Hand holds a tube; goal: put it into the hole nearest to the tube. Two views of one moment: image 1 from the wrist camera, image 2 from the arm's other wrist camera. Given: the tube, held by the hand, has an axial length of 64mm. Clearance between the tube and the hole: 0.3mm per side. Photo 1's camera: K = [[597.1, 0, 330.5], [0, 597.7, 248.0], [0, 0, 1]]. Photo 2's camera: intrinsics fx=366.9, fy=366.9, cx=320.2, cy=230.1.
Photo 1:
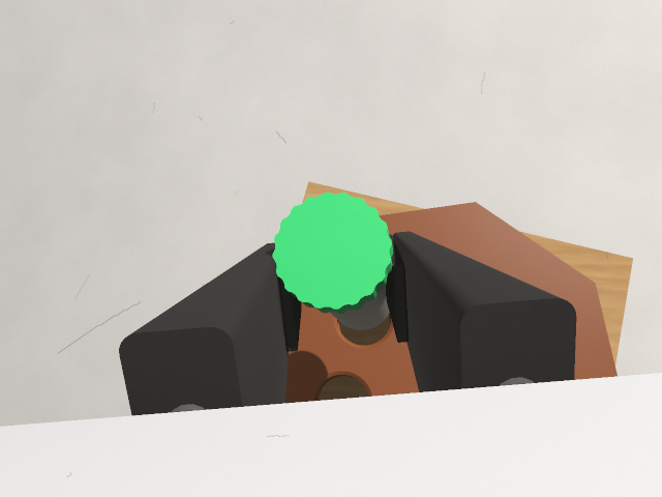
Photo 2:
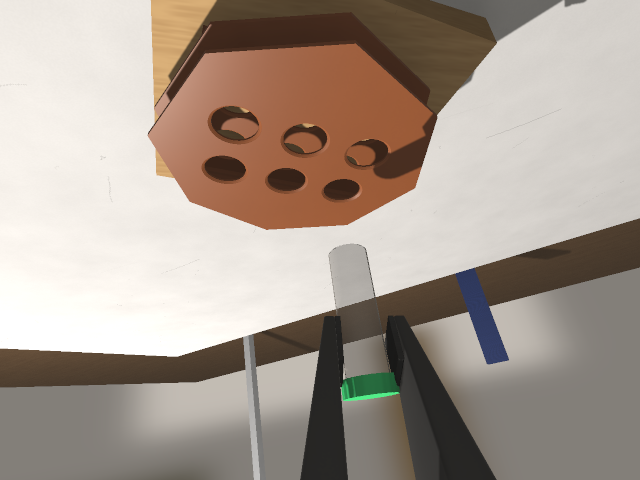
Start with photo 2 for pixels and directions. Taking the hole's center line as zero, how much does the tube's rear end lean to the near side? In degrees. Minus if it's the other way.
0
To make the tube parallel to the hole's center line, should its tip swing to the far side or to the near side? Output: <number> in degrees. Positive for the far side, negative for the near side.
0
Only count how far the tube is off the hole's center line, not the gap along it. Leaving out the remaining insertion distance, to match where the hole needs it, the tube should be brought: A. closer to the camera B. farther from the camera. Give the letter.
A
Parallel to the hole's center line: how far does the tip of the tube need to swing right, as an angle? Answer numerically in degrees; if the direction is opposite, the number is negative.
4
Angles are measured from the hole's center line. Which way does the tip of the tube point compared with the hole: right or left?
Left
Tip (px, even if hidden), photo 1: (361, 299)
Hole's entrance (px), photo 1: (363, 317)
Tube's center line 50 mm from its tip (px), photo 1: (340, 264)
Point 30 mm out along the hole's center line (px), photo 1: (362, 305)
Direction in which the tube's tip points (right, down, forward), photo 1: [0.14, 0.23, 0.96]
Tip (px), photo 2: (347, 251)
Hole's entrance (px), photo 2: (341, 191)
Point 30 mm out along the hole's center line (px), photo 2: (346, 242)
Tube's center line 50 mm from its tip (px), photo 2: (365, 360)
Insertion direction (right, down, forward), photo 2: [-0.05, -0.87, 0.48]
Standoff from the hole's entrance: 34.2 mm
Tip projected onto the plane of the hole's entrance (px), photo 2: (341, 192)
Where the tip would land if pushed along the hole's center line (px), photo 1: (363, 314)
